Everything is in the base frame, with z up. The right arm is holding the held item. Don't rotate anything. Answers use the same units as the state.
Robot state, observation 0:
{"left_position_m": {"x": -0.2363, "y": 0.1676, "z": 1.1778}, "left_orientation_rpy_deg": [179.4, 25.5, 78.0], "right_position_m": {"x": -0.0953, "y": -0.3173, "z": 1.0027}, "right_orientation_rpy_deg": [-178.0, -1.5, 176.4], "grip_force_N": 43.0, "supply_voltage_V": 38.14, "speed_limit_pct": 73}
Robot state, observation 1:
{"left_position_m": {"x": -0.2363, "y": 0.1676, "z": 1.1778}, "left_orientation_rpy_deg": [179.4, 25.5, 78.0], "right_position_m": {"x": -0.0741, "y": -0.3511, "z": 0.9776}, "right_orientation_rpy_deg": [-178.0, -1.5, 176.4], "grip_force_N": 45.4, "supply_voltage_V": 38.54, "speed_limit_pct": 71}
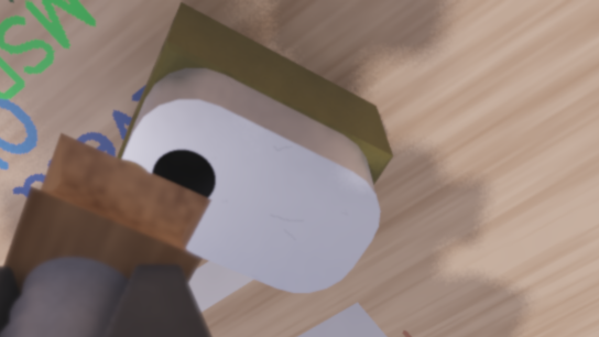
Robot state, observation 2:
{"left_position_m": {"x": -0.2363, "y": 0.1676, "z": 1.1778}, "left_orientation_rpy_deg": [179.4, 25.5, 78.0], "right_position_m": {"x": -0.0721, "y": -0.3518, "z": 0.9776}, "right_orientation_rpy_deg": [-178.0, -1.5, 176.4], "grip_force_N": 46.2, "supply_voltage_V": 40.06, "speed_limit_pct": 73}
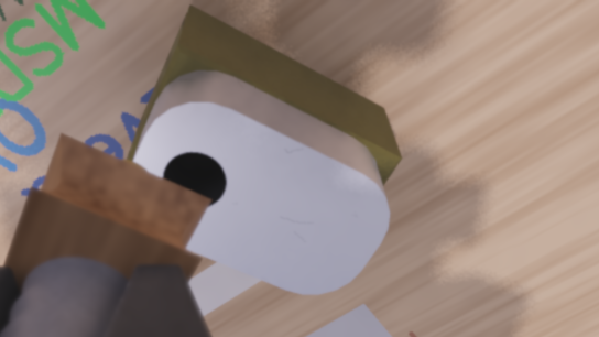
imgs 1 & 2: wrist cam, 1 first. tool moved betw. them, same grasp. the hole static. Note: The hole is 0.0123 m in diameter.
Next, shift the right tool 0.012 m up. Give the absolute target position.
{"x": -0.0721, "y": -0.3518, "z": 0.9896}
